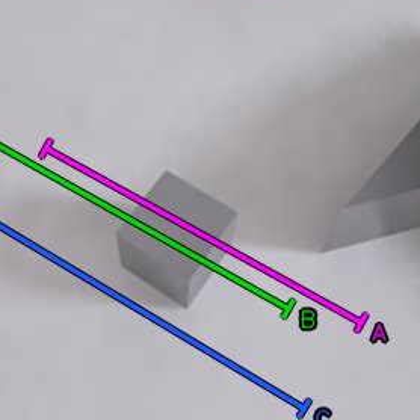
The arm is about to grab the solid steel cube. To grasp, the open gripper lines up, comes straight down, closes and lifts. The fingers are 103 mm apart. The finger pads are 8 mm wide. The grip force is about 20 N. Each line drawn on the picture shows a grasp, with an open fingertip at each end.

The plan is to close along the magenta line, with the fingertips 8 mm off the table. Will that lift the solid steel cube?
Yes.
